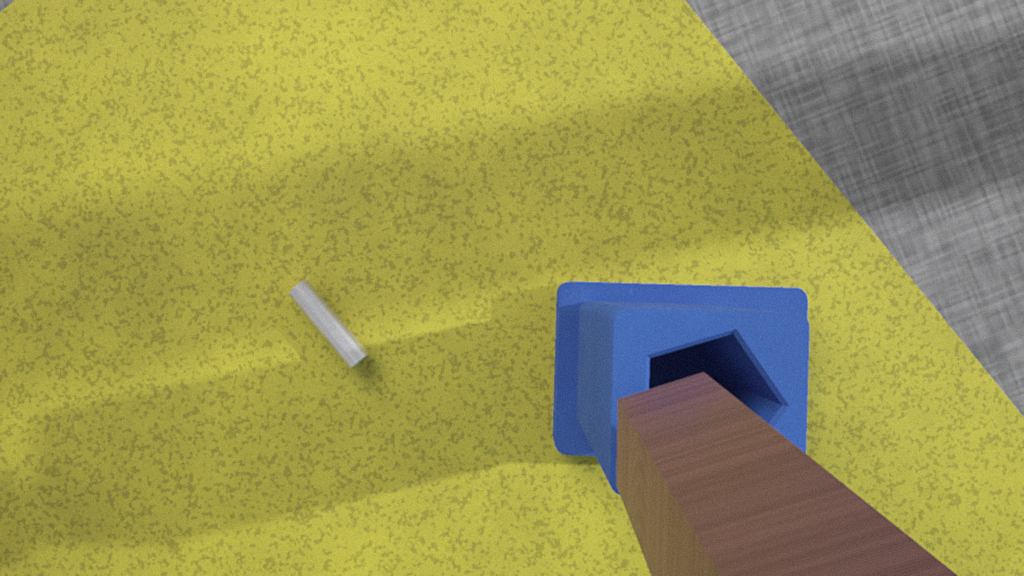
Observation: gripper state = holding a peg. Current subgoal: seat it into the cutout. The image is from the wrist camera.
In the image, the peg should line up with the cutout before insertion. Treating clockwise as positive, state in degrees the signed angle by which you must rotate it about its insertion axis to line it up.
+2°

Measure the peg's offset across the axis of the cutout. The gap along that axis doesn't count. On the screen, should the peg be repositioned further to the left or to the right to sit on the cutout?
It should be repositioned further to the right.

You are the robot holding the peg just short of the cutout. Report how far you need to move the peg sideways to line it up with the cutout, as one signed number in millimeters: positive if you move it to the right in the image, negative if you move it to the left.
+9.4 mm

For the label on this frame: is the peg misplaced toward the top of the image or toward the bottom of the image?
Bottom

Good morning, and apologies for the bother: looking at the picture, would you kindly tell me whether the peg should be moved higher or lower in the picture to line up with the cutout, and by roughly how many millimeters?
Higher, by 6.2 mm

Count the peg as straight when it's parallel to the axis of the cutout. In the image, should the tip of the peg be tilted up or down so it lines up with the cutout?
down
